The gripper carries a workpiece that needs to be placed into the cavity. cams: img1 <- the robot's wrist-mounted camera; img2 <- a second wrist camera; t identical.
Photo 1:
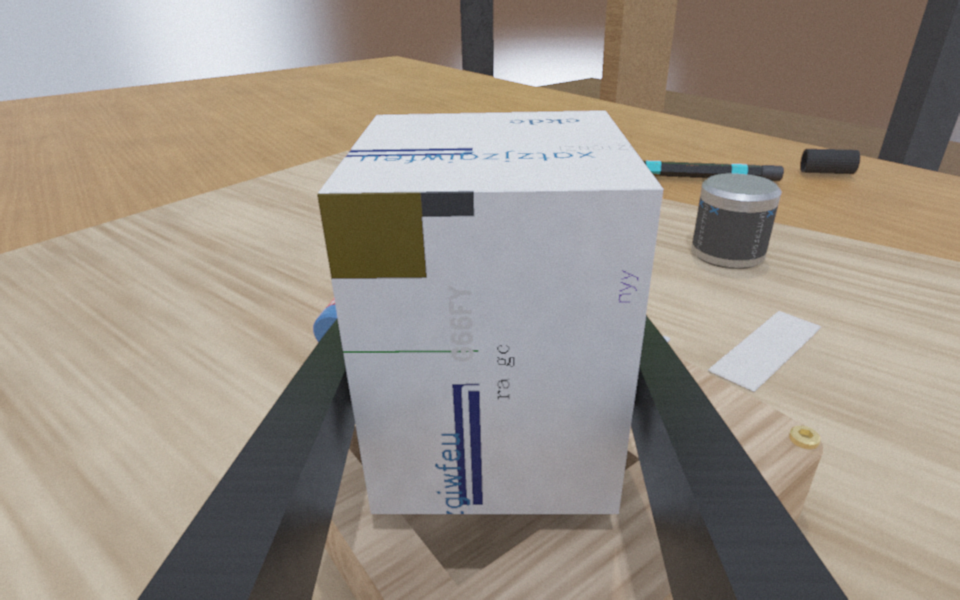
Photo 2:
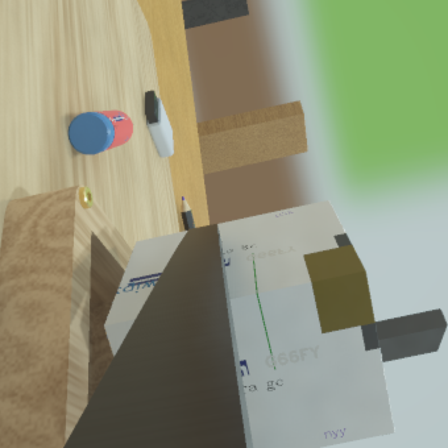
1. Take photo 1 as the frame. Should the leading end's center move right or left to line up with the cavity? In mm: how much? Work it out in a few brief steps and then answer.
Leading end at (494, 429), cavity at (484, 446)
Gap along the axis ≈ 6.9 mm
Pushed straight in, it lands at (494, 449)
Its miss has a component of 10.2 px right
Scale that way ≈ 3.95 px/mm
Offset = 10.2 / 3.95 = 2.6 mm
Answer: left, 2.6 mm
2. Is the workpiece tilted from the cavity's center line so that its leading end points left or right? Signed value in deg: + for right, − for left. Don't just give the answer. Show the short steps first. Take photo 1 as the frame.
Leading end at (494, 429)
50 mm back along its center line: (491, 244)
If it were straight, that would be at (491, 244)
The difference has a component of 0.0 px right
At about 4.9 px/mm, that's 0.0 / 4.9 = 0.0 mm
Its back end leans asin(0.0 / 50) = 0° that way
Answer: 0
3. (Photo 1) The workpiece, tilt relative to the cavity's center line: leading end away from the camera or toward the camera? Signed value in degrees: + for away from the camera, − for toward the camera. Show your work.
If it were straight, the workpiece would be seen about 48° from end-on
It's seen about 48° from end-on
Its back end leans 48 - 48 = 0°
Answer: 0
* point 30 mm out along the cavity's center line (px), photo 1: (481, 349)
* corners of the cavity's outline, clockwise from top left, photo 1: (337, 434), (500, 357), (640, 459), (458, 586)
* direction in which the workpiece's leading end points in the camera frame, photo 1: [0.02, 0.87, 0.50]
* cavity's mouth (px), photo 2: (121, 343)
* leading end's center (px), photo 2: (143, 348)
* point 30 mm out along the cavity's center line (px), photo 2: (211, 324)
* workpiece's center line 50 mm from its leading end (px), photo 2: (295, 316)
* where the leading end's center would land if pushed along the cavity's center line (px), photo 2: (123, 352)
